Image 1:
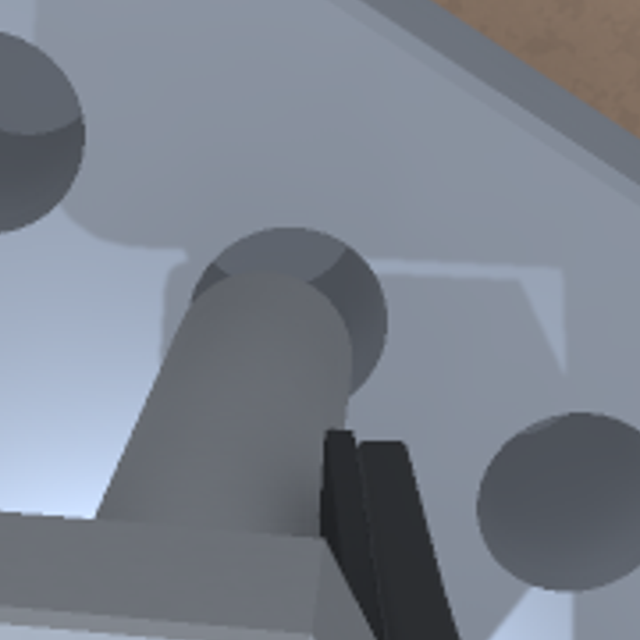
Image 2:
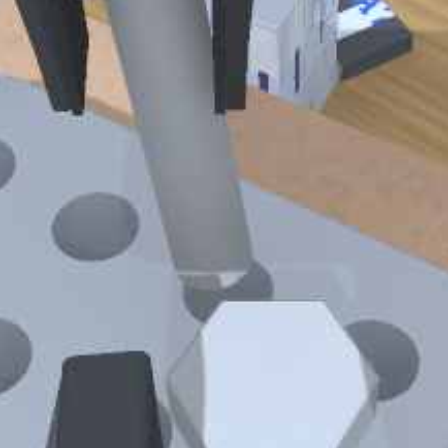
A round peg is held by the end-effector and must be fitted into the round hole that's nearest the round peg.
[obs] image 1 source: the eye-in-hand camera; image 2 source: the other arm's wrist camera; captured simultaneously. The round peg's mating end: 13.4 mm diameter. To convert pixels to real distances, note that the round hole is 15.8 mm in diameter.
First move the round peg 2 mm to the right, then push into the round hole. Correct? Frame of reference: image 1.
No. Tilt the round peg's back end 5.1° to the right and 2.8° further from the camera, pivoting on its leading end. Then make that move, and push it straight in.
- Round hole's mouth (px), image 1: (287, 324)
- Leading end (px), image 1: (262, 358)
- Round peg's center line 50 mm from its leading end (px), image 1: (189, 621)
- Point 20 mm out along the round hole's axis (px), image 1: (295, 409)
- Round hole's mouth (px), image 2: (227, 290)
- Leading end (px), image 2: (213, 258)
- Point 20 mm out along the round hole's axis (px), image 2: (223, 218)
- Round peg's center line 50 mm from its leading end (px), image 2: (162, 35)
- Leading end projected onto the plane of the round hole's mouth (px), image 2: (215, 289)
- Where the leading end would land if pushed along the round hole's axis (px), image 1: (260, 322)
